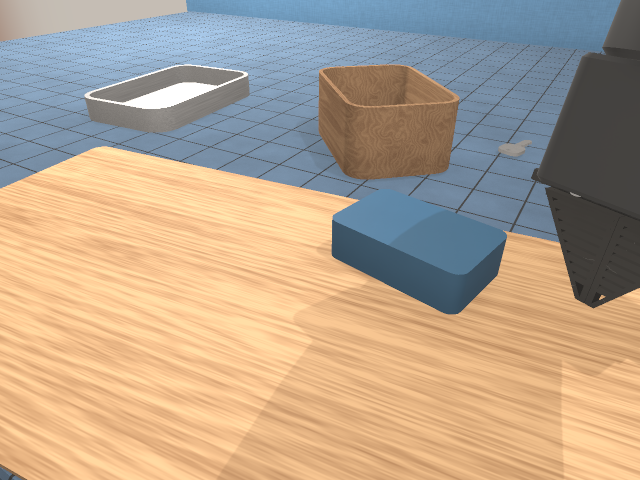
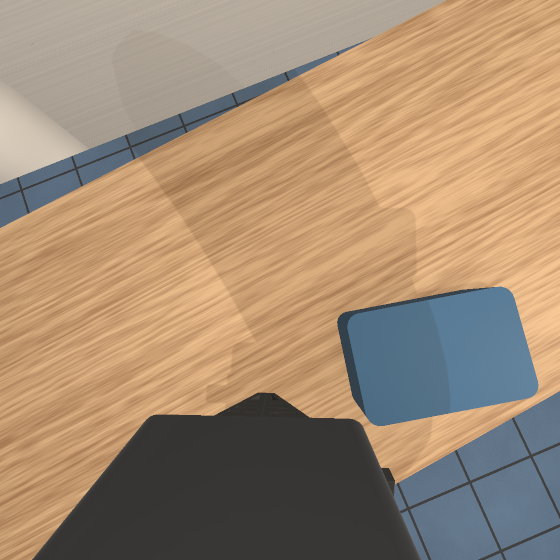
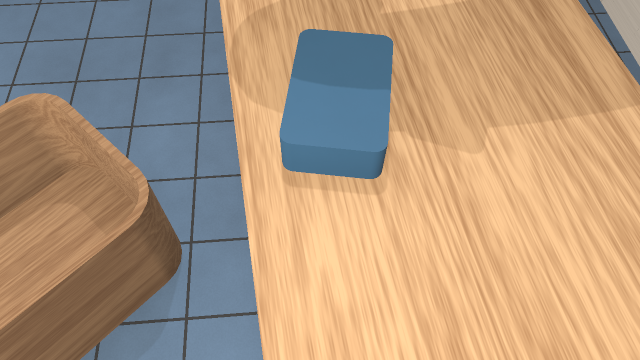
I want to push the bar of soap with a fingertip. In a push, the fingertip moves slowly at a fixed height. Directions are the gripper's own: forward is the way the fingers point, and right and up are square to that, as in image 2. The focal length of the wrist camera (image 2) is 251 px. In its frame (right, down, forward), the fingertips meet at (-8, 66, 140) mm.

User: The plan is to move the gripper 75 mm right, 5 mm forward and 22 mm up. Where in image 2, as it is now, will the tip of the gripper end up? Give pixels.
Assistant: (401, 359)

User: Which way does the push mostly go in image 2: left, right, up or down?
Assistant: right

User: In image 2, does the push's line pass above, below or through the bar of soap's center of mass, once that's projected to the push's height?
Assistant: Through it

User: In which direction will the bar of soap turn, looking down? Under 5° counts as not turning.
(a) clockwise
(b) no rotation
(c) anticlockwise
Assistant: b
